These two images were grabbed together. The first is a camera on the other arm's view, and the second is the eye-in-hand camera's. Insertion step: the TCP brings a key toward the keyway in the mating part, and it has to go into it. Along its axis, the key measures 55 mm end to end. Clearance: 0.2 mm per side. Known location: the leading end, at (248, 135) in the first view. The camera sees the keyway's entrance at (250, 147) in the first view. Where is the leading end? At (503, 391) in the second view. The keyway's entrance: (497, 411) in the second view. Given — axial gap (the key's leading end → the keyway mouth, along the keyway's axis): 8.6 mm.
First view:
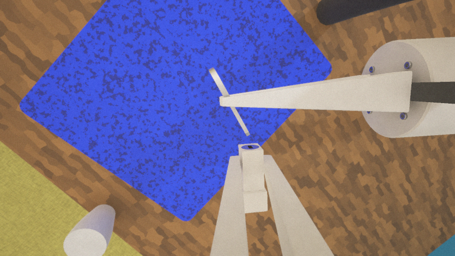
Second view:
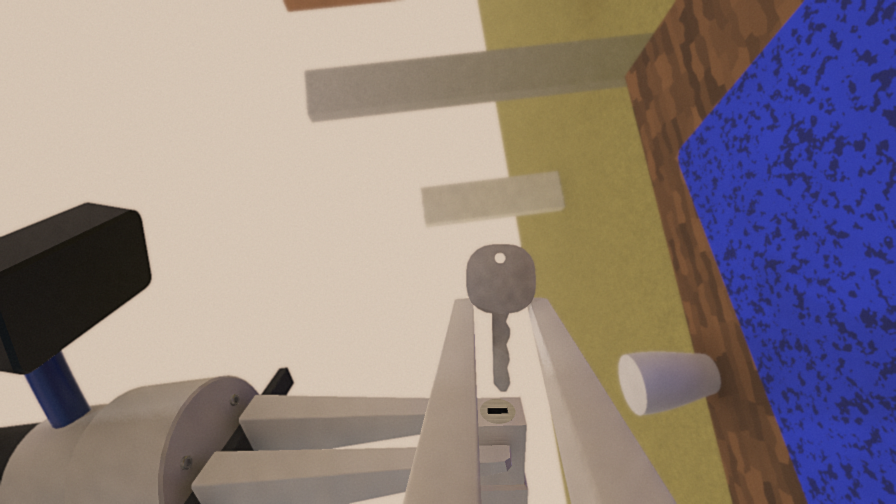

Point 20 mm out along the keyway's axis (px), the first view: (249, 120)
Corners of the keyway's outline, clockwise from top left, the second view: (487, 408), (507, 407), (508, 413), (487, 414)
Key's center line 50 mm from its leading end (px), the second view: (499, 256)
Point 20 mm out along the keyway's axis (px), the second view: (498, 367)
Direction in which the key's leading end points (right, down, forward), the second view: [0.02, 1.00, -0.07]
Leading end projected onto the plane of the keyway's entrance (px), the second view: (502, 409)
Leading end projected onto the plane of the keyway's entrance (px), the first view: (248, 146)
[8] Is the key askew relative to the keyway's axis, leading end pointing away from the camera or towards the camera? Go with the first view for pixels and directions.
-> Away
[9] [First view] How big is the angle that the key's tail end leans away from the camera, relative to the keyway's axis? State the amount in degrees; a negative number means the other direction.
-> -4.0
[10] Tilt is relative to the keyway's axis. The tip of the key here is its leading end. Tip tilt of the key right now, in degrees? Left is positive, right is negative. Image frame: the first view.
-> -26.2°
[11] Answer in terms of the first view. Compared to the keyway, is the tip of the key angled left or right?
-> Right.
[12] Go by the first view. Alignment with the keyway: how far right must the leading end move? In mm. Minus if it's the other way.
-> 1
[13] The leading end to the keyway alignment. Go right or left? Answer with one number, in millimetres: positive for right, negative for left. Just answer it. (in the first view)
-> 1
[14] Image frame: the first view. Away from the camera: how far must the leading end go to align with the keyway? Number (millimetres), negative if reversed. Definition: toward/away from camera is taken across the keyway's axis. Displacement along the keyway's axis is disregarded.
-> -2
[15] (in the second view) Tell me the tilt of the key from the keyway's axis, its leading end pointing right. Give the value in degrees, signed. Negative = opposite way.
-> 2.5
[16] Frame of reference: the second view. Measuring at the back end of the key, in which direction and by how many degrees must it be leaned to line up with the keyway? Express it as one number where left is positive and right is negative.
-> -2.5°
